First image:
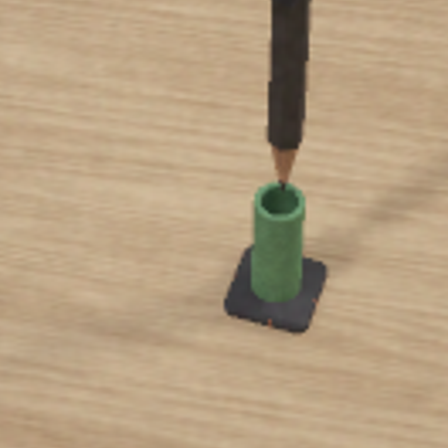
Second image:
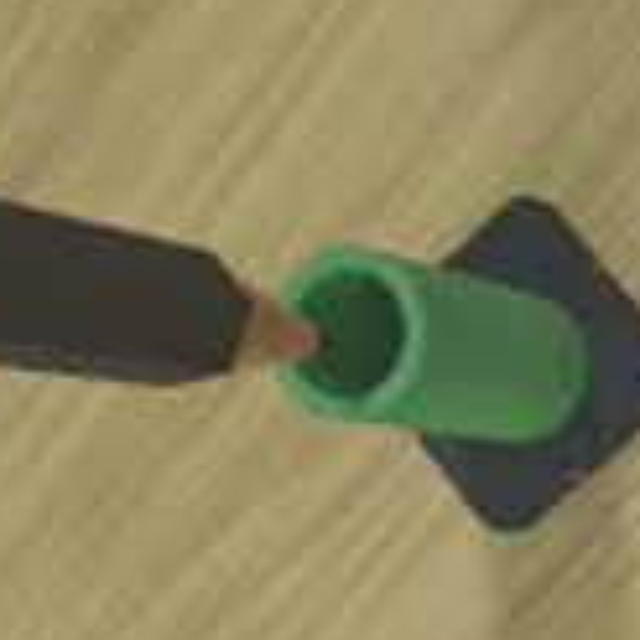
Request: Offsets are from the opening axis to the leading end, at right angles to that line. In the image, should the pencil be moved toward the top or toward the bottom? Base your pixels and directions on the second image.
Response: Top
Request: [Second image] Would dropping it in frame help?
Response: No
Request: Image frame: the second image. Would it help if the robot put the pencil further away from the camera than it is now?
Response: Yes
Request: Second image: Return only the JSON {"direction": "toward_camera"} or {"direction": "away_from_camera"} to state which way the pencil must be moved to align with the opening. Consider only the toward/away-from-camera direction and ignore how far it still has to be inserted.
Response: {"direction": "away_from_camera"}
